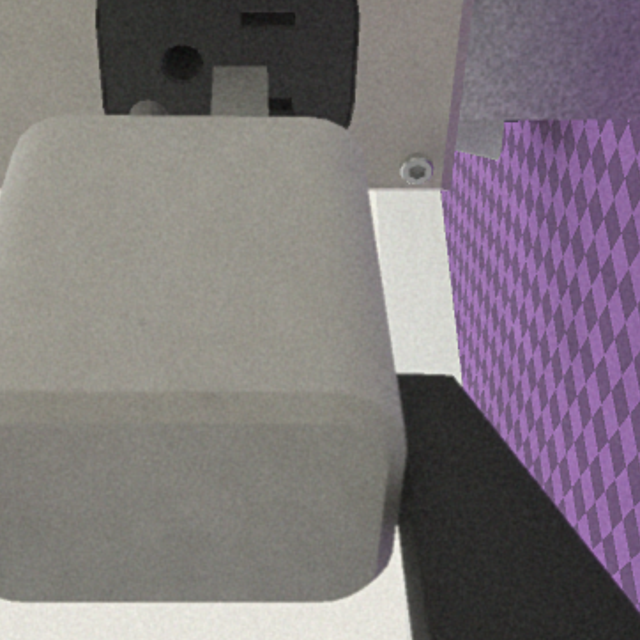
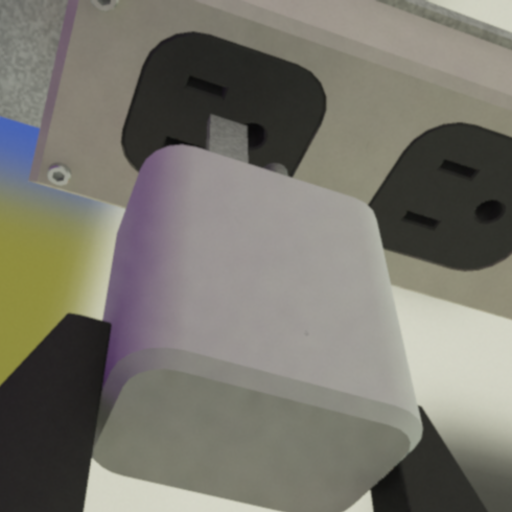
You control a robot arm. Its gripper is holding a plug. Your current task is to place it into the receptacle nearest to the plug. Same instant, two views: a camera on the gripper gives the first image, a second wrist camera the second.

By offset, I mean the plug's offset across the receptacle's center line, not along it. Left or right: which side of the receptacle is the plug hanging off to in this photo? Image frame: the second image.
right
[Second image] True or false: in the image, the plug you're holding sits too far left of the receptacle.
False
